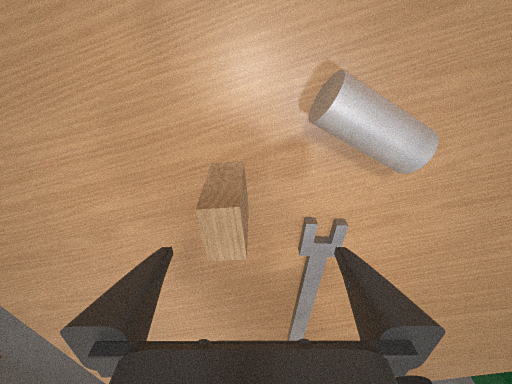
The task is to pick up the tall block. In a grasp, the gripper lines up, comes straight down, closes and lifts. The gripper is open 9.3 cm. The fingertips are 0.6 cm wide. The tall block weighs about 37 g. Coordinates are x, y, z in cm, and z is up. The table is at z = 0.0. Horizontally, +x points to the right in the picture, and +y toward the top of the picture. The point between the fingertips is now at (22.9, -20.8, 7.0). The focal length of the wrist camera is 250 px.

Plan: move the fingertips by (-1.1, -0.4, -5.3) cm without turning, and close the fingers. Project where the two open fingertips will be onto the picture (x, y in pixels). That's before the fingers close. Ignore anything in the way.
(178, 203) and (300, 203)

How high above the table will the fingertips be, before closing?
1.6 cm

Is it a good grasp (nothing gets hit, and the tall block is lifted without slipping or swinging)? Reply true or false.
true

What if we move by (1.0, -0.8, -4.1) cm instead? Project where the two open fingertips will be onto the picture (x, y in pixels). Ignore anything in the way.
(203, 217) and (330, 217)

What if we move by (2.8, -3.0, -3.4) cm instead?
(229, 245) and (352, 245)

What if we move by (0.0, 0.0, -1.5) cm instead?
(179, 232) and (328, 232)

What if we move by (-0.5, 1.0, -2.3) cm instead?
(172, 211) and (320, 211)

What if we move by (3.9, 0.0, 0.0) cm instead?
(241, 249) and (402, 249)

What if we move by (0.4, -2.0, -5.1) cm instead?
(200, 221) and (317, 221)

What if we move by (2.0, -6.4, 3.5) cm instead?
(209, 372) and (367, 371)
